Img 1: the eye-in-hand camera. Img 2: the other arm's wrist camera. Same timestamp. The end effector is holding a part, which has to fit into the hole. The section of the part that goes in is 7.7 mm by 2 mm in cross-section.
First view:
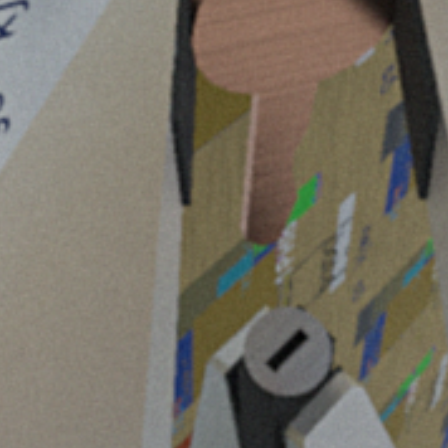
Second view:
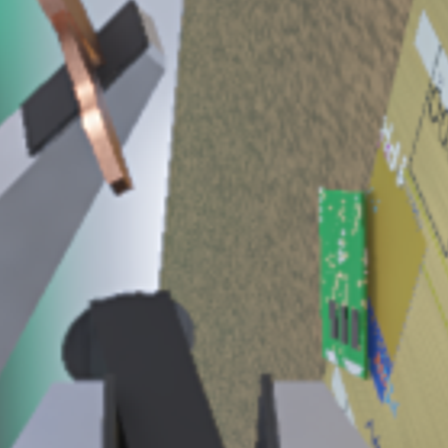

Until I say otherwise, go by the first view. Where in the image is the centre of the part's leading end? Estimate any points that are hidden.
[267, 238]
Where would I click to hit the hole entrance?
[287, 350]
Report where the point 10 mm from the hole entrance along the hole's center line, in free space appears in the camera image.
[288, 320]
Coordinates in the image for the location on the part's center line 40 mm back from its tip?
[291, 43]
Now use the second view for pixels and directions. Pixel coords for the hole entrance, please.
[128, 345]
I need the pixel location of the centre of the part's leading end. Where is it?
[119, 186]
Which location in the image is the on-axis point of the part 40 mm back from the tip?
[61, 10]
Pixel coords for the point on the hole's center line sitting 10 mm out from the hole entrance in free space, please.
[110, 285]
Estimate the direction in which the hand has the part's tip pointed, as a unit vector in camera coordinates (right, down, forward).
[0.22, 0.68, -0.70]
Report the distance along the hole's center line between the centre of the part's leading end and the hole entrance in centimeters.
2.83 cm
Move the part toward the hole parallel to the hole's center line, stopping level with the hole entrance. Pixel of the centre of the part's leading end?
[171, 340]
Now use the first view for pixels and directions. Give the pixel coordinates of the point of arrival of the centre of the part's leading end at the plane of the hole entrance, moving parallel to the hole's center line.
[267, 330]
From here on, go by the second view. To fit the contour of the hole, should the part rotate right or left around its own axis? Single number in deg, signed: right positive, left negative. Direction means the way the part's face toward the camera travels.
26
